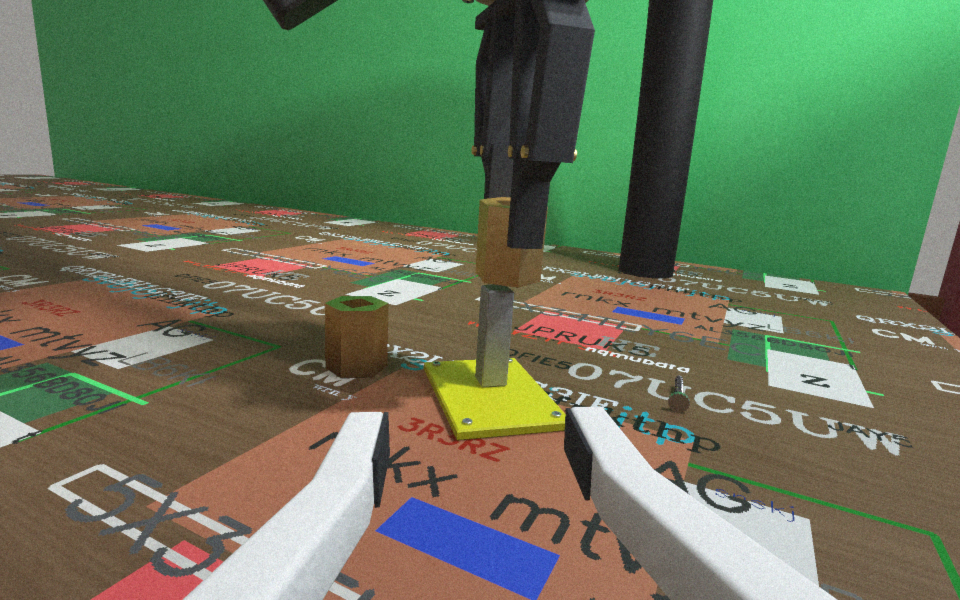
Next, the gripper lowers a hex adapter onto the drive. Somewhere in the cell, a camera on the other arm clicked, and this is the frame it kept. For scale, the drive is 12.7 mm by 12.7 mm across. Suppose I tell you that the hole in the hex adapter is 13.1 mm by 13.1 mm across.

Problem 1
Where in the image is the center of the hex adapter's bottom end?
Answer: (507, 277)
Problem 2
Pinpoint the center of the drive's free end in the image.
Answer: (497, 287)
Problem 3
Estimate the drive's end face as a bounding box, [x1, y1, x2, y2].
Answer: [483, 284, 512, 290]
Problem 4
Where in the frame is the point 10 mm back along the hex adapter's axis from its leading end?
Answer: (509, 256)
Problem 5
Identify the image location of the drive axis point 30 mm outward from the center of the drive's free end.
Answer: (502, 222)
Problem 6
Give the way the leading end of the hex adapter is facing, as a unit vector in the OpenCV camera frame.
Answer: [-0.06, 0.94, 0.34]
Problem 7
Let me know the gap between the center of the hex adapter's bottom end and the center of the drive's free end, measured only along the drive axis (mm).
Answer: 4 mm
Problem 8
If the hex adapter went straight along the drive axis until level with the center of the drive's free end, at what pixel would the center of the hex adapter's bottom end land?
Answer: (506, 285)
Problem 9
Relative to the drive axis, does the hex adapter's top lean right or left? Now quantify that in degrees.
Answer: 0°
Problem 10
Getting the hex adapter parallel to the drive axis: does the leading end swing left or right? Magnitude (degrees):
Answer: 0°
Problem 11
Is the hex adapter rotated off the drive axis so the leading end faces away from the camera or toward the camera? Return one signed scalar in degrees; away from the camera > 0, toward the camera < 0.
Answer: 5
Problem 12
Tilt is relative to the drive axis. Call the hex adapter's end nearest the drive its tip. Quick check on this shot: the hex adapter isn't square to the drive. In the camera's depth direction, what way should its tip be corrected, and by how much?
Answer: Toward the camera, 5°
